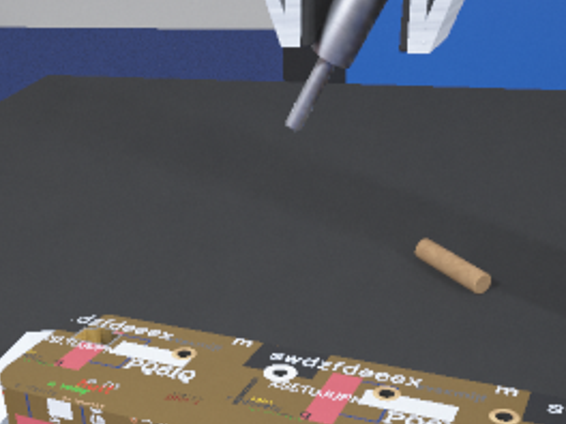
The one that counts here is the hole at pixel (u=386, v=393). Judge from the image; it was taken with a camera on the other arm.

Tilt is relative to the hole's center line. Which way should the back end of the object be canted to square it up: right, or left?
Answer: It should be canted left.
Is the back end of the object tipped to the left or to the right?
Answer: right
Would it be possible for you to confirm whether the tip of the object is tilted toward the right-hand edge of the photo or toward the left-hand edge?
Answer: It is tilted toward the left-hand edge.
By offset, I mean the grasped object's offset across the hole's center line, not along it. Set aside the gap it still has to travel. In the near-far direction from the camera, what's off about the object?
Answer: It's too far from the camera.
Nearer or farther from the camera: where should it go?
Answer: nearer
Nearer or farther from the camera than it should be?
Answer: farther
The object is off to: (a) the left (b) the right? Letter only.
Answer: a
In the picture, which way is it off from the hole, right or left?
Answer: left
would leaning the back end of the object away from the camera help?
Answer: yes
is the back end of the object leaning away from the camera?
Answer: no
